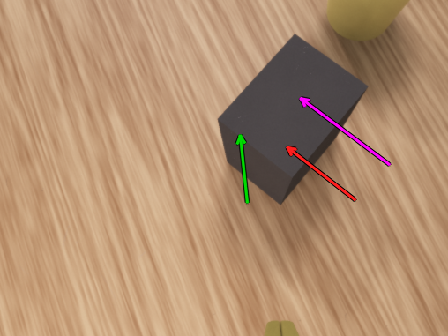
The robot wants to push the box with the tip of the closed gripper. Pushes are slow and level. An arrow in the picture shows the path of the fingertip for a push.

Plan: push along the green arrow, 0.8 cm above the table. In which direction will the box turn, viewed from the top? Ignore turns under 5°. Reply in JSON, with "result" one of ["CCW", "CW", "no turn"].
{"result": "CW"}
